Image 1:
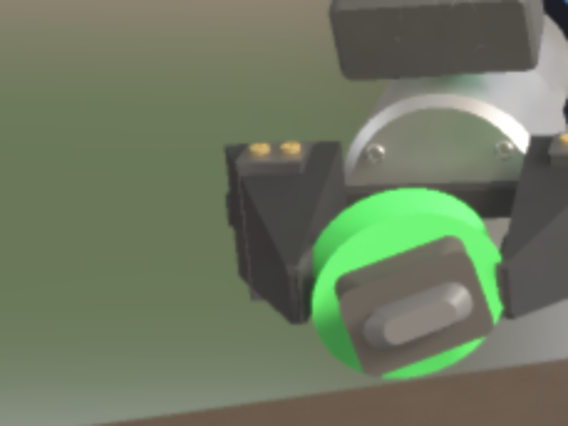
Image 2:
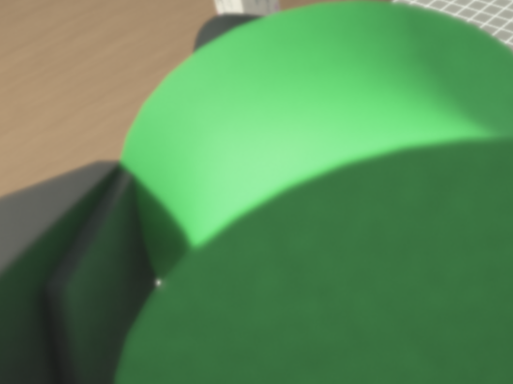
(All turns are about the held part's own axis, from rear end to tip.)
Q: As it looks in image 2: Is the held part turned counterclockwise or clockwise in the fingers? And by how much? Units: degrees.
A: Clockwise, 16°
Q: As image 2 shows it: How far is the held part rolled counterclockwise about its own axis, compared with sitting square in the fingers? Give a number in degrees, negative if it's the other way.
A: -16
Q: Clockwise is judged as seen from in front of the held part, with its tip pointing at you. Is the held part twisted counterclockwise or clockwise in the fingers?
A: Counterclockwise
